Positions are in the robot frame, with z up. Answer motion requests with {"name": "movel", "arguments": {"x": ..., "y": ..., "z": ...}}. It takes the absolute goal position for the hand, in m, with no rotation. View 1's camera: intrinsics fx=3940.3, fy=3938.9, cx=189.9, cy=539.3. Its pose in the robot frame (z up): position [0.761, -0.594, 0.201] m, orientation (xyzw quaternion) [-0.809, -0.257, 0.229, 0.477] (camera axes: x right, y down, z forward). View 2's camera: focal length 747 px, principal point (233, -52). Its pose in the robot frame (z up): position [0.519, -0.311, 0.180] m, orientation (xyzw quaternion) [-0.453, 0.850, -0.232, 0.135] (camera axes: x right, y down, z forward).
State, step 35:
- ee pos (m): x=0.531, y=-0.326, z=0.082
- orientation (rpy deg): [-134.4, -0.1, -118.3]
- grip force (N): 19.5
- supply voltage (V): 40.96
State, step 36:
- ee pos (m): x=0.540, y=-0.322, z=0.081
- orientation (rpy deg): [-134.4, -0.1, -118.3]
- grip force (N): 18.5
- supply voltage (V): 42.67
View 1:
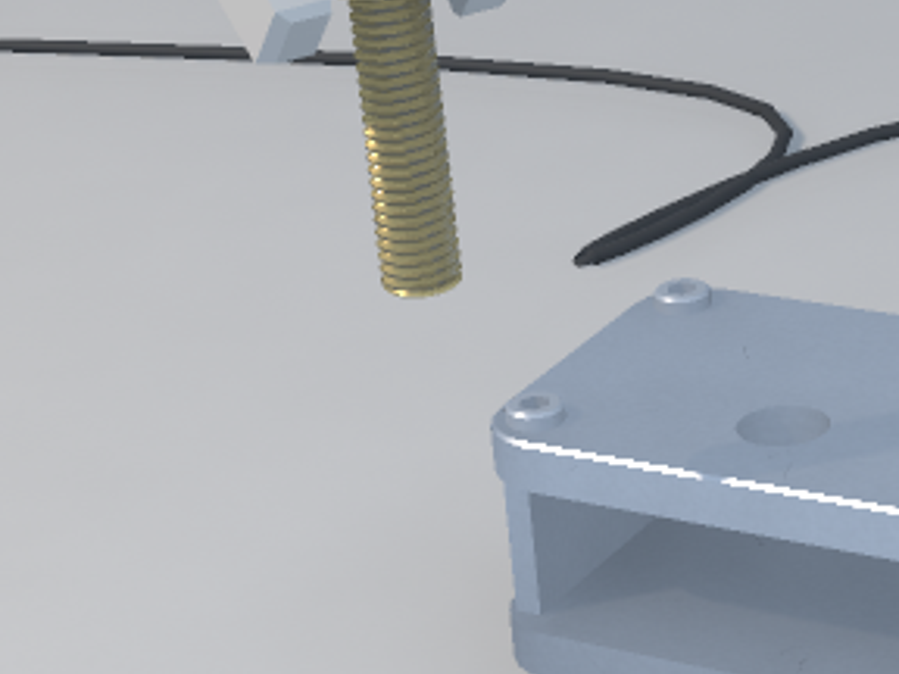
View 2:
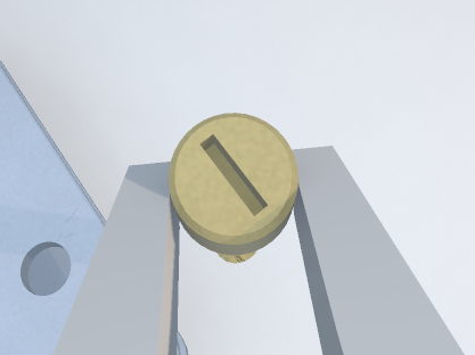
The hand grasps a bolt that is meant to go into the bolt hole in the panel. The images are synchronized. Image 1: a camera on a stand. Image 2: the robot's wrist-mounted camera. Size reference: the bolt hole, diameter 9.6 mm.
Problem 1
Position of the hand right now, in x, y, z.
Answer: x=0.540, y=-0.322, z=0.081

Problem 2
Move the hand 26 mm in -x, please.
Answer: {"name": "movel", "arguments": {"x": 0.514, "y": -0.322, "z": 0.081}}

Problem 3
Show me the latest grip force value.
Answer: 18.5 N
